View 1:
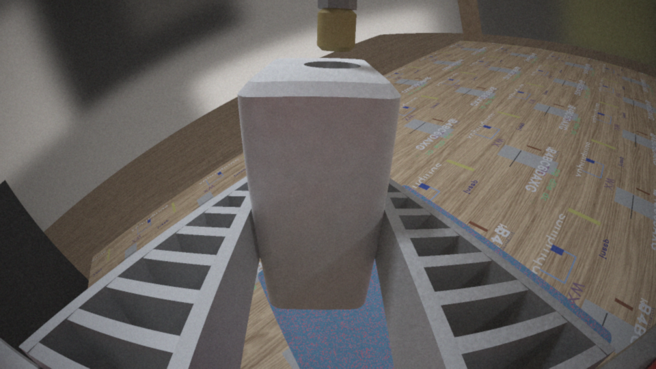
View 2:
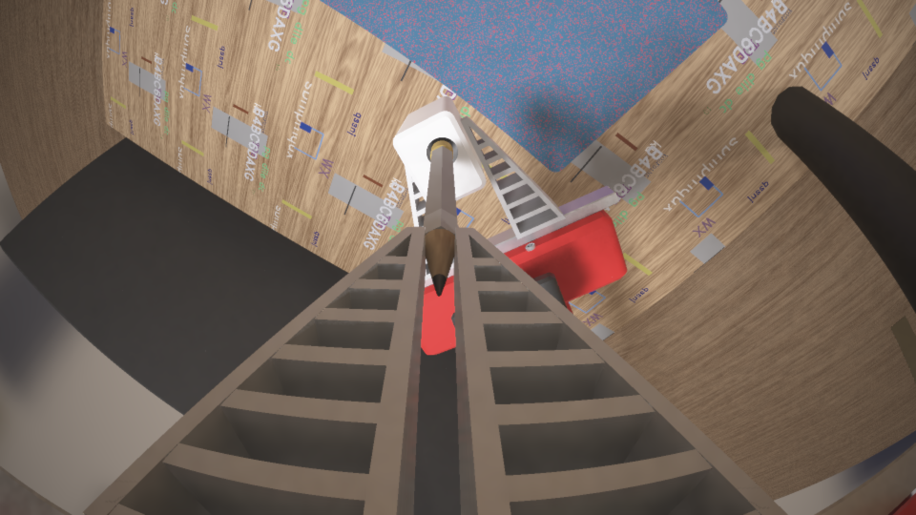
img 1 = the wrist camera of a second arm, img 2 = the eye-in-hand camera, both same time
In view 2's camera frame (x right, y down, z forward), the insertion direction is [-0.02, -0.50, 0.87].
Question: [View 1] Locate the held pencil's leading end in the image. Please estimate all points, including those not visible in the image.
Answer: [335, 50]
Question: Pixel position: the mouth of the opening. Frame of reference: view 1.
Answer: [332, 64]
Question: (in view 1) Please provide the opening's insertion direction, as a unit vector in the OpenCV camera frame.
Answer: [-0.02, 0.84, 0.54]
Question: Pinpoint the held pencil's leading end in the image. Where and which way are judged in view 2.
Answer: [442, 150]
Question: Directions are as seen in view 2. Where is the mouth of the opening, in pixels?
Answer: [442, 152]
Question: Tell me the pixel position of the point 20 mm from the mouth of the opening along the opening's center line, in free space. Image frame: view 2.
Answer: [441, 167]
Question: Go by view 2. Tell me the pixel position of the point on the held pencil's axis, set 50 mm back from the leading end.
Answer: [440, 199]
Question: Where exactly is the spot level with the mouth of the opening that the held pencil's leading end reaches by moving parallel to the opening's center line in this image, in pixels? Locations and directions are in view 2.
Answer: [442, 148]
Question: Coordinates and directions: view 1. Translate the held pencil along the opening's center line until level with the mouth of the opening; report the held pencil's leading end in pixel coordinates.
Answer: [335, 63]
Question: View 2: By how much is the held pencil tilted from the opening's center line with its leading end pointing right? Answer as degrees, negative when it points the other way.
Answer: 0
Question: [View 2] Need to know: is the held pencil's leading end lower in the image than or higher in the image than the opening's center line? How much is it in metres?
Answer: higher, 0.0015 m
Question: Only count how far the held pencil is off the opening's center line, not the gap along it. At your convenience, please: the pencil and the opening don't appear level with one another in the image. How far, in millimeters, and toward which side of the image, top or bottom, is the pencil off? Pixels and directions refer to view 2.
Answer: Toward the top, 1.5 mm
